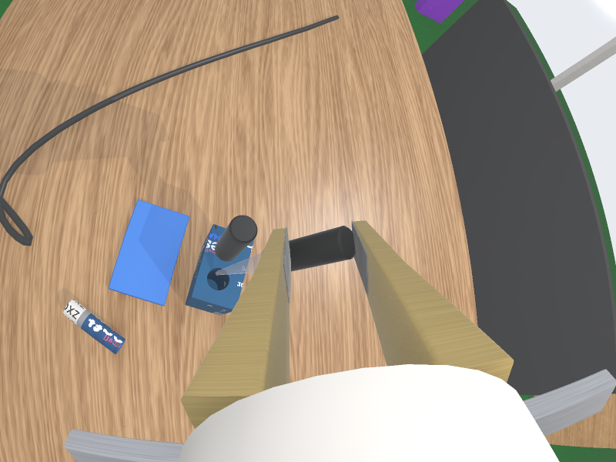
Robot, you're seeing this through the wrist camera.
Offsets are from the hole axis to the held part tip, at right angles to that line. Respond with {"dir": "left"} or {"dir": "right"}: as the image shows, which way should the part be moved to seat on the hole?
{"dir": "right"}

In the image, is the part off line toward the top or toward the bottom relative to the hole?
Toward the top

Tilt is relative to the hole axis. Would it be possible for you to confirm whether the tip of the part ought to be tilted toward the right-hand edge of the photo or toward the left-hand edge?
It ought to be tilted toward the right-hand edge.

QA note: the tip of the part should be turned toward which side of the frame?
Right
